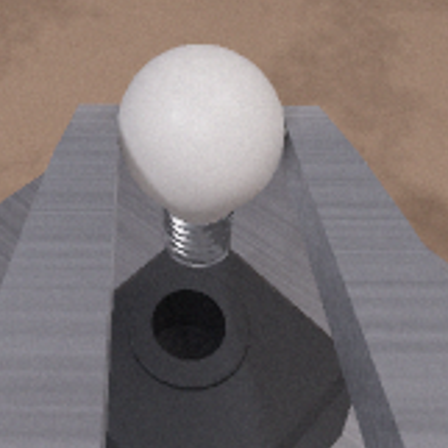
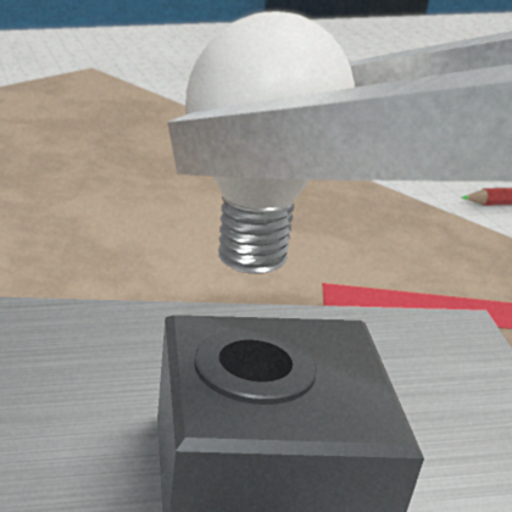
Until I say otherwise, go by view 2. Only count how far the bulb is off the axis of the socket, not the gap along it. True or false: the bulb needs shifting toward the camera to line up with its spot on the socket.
True
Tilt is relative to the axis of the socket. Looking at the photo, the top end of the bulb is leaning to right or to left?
left
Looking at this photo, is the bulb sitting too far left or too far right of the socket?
It's sitting too far left.
